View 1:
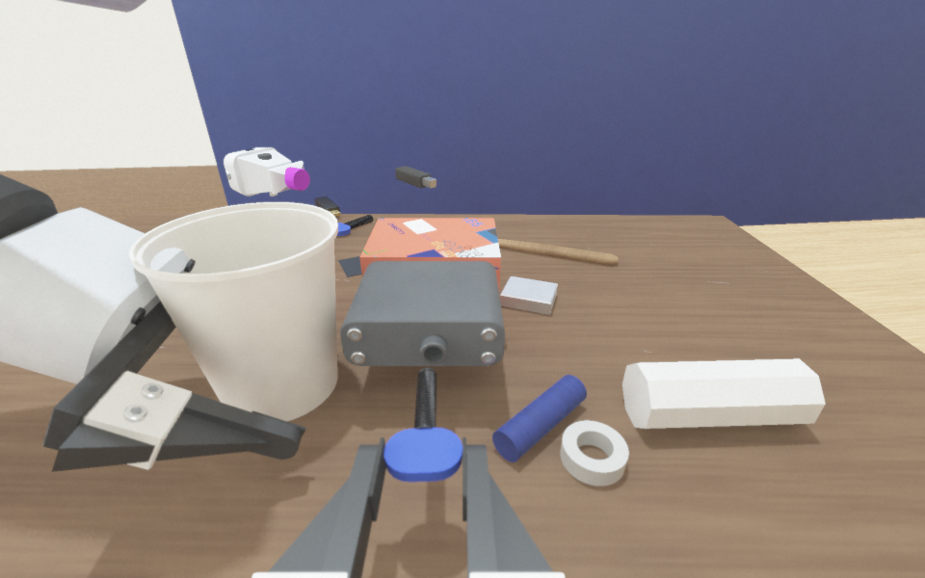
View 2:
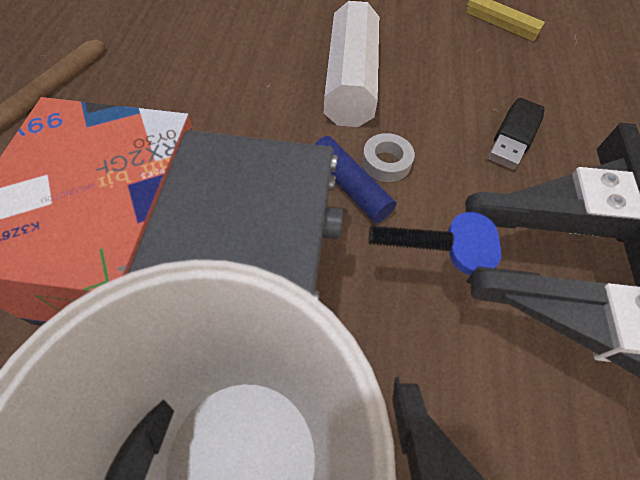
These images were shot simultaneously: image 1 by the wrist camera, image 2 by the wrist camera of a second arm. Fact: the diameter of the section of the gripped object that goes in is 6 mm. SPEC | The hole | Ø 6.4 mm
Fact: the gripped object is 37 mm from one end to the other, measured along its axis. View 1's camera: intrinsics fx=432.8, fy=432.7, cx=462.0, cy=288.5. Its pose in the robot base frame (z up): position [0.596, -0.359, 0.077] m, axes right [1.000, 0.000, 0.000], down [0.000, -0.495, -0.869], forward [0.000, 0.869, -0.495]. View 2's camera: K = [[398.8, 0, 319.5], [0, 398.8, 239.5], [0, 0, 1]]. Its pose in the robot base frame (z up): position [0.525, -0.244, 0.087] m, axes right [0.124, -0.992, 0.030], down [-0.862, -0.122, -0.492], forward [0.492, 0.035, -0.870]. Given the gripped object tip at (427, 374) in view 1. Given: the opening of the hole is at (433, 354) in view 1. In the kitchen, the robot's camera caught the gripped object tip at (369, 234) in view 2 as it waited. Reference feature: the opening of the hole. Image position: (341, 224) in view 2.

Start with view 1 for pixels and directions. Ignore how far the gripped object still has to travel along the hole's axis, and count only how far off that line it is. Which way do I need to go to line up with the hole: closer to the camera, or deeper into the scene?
Closer to the camera.
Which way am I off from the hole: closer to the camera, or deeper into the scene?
Deeper into the scene.
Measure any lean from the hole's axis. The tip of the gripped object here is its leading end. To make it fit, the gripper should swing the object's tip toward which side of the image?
Right
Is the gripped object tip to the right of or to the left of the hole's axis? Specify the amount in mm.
left, 1.3 mm
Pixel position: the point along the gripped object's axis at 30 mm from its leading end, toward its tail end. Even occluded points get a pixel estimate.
(423, 453)
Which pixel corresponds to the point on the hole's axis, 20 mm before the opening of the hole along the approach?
(429, 397)
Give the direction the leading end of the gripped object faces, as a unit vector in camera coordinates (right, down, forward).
[-0.04, -0.49, 0.87]
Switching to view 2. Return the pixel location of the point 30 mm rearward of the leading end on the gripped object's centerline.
(472, 243)
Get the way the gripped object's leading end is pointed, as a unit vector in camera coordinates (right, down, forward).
[-1.00, -0.08, 0.02]
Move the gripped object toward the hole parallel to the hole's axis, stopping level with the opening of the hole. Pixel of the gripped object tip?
(340, 231)
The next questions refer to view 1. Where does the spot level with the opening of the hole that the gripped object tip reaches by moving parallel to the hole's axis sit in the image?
(429, 357)
